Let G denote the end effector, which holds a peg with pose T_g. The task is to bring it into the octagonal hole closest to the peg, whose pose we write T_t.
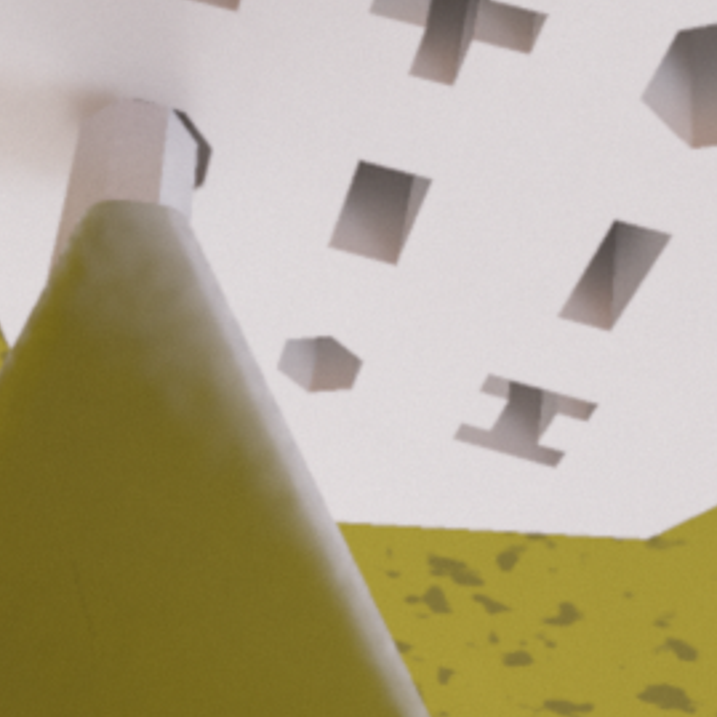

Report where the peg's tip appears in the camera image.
(134, 153)
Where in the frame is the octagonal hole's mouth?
(150, 152)
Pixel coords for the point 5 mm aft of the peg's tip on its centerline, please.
(130, 183)
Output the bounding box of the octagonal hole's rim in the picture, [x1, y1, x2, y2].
[92, 102, 210, 200]
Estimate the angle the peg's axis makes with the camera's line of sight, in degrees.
27°
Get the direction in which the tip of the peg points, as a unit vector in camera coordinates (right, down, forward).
[0.11, -0.63, 0.77]
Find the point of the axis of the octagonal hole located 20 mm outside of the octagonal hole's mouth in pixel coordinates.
(83, 331)
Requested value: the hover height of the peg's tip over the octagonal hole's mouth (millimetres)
1 mm
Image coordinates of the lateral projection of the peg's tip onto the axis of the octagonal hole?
(146, 163)
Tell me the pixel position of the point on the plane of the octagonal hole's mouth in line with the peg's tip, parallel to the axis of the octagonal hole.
(139, 142)
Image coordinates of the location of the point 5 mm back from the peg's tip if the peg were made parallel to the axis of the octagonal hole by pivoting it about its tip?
(118, 194)
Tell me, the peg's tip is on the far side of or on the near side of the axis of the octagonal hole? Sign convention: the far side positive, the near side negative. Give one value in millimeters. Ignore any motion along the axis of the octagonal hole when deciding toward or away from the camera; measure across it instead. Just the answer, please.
-1
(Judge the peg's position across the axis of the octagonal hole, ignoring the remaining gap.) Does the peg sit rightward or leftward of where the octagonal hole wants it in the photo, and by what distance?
Leftward, 1 mm
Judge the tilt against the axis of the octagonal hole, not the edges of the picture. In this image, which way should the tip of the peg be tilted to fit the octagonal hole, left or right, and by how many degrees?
Right, 6 degrees
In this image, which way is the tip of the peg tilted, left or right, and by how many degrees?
Left, 6 degrees
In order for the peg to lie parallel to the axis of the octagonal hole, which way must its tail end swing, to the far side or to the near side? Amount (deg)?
Far side, 15°
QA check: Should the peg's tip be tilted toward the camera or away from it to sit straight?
The tip should be tilted 15° toward the camera.
